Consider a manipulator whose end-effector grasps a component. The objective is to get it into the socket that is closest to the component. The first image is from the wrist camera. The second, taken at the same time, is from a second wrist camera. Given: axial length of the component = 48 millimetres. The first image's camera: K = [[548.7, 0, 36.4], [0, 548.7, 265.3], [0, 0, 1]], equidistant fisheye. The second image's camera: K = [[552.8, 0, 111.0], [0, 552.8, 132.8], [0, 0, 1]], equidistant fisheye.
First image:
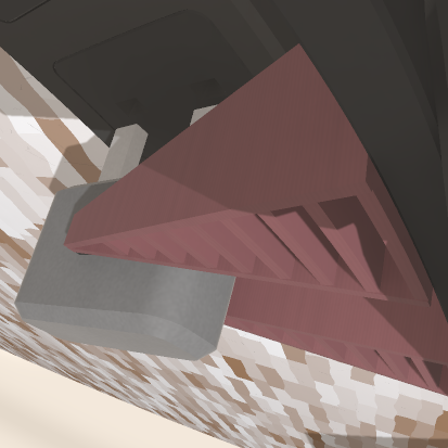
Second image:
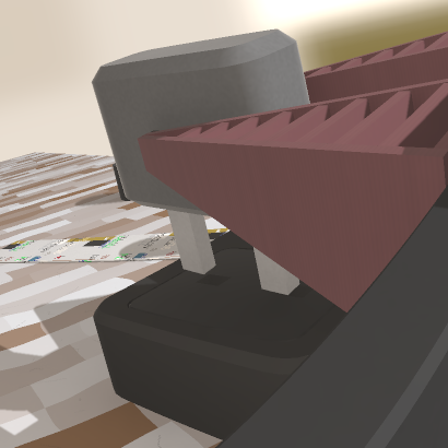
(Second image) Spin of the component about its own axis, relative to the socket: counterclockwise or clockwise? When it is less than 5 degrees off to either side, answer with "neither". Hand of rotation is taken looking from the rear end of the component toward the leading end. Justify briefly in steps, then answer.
Across its leading end, its midline runs from (231, 283) to (244, 273)
Matched to the socket, that would run from (232, 283) to (243, 273)
So it's rolled about 2° clockwise
So: neither
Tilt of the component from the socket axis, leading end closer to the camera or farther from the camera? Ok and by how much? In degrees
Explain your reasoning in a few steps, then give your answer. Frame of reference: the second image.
If it were straight, the component would be seen about 68° from end-on
It's seen about 60° from end-on
Its rear end leans 68 - 60 = 8° closer to the camera, so its leading end points farther from the camera
So: 8 degrees farther
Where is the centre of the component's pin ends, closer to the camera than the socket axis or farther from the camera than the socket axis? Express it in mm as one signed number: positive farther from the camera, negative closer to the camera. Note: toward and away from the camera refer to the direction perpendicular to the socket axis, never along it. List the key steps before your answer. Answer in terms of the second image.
The second image: leading end at (238, 278), socket at (251, 285)
The first image: leading end at (170, 120), socket at (167, 98)
Let g be the gap along the axis, d the offset away from the second image's camera, and s the offset to the right in the second image
s ≈ -2.5 mm
In the second image it looks 2.0 mm out along the axis: 0.92 g + 0.39 d = 2.0
In the first image it looks 2.7 mm across the axis (right is positive): -0.99 d - 0.14 s = 2.7
Solving: g = 3.2 mm, d = -2.4 mm
So: -2.4
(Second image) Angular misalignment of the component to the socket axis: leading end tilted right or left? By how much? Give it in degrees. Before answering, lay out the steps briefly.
Leading end at (238, 278)
30 mm back along its center line: (205, 141)
If it were straight, that would be at (208, 136)
The difference has a component of 3.6 px left
At about 5.24 px/mm, that's 3.6 / 5.24 = 0.7 mm
Its rear end leans asin(0.7 / 30) = 1° that way, so its leading end points right
So: 1 degree right
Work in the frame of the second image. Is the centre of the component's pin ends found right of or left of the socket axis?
left
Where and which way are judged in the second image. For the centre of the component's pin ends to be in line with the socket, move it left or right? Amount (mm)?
2.5 mm right
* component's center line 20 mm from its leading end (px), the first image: (145, 203)
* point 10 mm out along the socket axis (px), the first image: (149, 134)
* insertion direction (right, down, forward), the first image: [0.46, -0.85, 0.24]
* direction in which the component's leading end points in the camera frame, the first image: [0.34, -0.91, 0.25]
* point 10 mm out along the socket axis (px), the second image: (243, 241)
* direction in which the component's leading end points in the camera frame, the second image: [0.28, 0.94, 0.21]
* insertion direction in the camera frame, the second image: [0.24, 0.97, 0.08]
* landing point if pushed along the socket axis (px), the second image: (240, 292)
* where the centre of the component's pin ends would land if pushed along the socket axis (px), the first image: (175, 109)
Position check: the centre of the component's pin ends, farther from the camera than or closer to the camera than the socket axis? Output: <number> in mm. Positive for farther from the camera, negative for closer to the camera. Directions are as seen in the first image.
2.2
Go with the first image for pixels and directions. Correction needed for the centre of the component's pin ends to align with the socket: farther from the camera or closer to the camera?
closer
